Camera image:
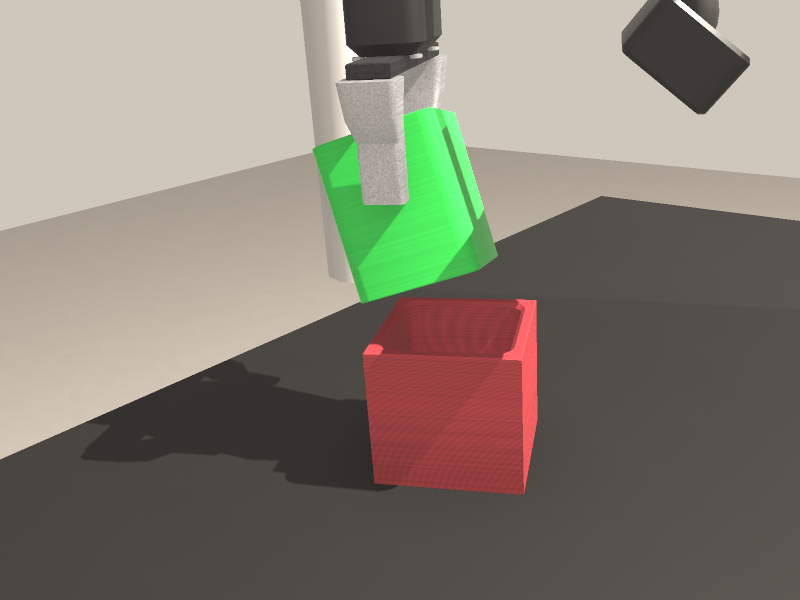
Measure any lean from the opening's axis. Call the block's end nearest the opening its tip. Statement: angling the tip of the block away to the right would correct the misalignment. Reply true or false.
false

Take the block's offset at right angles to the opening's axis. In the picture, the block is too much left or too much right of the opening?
Too much left

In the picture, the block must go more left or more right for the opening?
More right

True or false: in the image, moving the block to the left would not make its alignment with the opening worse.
False

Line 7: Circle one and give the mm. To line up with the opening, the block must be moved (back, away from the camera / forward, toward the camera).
Forward, toward the camera, 2.2 mm

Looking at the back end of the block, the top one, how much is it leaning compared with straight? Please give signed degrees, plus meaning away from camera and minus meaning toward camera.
+15°

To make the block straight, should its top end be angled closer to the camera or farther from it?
It should be angled closer to the camera.

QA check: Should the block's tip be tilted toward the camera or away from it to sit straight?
The tip should be tilted 15° away from the camera.
